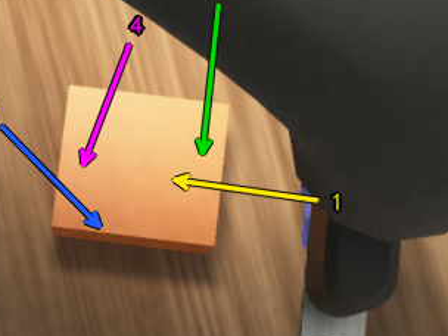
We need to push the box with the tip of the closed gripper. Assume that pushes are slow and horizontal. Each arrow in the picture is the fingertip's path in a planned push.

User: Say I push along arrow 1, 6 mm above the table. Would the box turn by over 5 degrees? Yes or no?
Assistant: No
